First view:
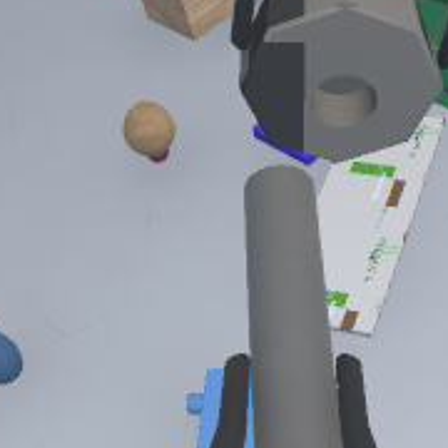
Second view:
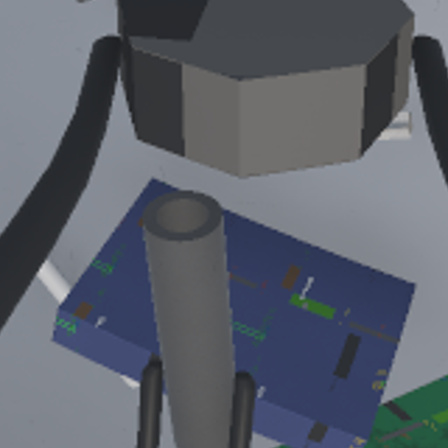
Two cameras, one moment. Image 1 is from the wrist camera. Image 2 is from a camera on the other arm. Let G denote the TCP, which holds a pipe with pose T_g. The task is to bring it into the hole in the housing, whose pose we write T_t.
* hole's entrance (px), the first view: [344, 101]
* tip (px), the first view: [279, 190]
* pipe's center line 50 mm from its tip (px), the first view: [296, 420]
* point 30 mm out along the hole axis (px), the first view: [353, 201]
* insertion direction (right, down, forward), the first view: [-0.04, -0.69, 0.72]
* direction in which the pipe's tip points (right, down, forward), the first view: [-0.08, -0.72, 0.69]
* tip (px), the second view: [182, 215]
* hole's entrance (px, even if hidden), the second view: [267, 88]
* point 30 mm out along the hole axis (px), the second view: [265, 237]
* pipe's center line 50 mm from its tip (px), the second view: [202, 400]
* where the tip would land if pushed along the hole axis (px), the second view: [177, 81]
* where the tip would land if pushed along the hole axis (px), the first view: [278, 102]
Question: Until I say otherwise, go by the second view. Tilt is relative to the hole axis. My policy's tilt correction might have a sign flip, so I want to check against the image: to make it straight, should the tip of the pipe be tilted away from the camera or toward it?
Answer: The tip should be tilted away from the camera.
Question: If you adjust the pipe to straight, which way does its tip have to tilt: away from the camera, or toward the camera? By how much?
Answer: Away from the camera, 2 degrees
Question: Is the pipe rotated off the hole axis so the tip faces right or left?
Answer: left
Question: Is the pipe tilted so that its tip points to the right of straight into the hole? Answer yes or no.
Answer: no
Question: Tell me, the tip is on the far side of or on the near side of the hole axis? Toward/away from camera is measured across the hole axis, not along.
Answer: far side
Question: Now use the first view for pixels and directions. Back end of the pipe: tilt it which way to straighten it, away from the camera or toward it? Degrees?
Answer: Toward the camera, 2°
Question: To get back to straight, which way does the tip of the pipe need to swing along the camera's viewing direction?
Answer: Away from the camera
